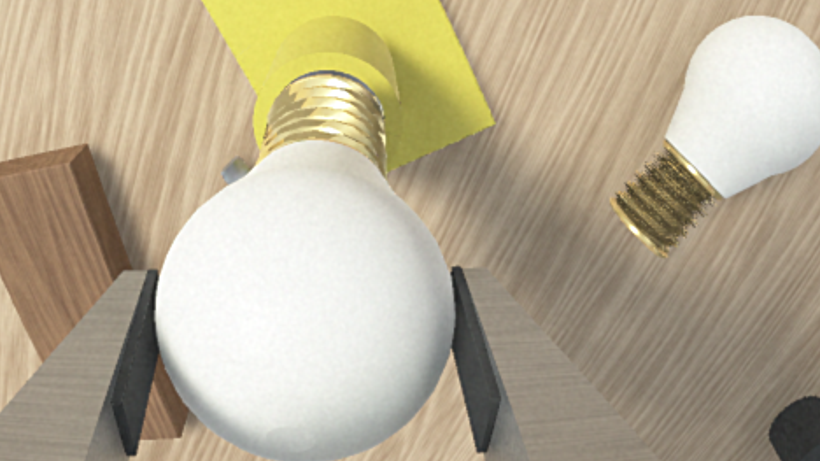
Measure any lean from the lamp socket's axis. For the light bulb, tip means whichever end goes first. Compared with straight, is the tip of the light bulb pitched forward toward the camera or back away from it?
The tip is pitched forward toward the camera.
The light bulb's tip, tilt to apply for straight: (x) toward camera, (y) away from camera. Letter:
y
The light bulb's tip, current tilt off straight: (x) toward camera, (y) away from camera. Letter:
x
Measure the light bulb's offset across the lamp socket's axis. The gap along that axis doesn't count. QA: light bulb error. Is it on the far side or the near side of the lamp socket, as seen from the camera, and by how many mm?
Near side, 4.2 mm
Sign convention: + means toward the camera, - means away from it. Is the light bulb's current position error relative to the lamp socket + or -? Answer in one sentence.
The error is +.
